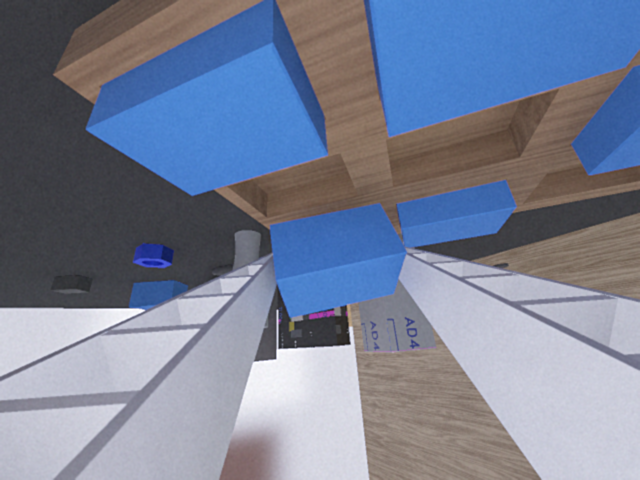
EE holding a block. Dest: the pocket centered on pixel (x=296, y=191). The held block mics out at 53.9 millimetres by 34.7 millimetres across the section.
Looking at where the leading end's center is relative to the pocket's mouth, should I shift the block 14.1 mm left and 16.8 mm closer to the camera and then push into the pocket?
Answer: Not yet. Tilt the block's tail end 8° left and 19° farther from the camera, pivoting on its leading end. Turn it 19° counterclockwise, as seen from its tail end. Then make that move, and guide it straight in.
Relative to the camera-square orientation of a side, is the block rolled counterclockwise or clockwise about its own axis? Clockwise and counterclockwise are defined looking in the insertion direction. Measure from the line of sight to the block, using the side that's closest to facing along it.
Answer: Clockwise
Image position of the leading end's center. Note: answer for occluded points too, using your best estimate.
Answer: [327, 236]
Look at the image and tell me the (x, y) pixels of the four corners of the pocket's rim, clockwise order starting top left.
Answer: [226, 186], [340, 153], [358, 195], [267, 217]
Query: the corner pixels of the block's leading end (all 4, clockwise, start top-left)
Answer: [271, 224], [378, 203], [372, 246], [283, 265]
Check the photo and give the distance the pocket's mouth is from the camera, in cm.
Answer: 12.7 cm
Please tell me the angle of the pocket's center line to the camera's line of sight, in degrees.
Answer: 57°
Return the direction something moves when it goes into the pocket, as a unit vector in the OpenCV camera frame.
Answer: [-0.07, -0.92, 0.38]
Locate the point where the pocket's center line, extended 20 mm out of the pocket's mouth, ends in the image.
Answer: [298, 228]
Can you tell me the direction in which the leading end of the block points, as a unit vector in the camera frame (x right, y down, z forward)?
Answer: [-0.21, -0.73, 0.65]
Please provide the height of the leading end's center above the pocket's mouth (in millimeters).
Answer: 18.2 mm
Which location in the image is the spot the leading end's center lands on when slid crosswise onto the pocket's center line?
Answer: [297, 224]
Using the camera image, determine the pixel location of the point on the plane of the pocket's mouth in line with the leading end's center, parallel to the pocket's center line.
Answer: [324, 206]
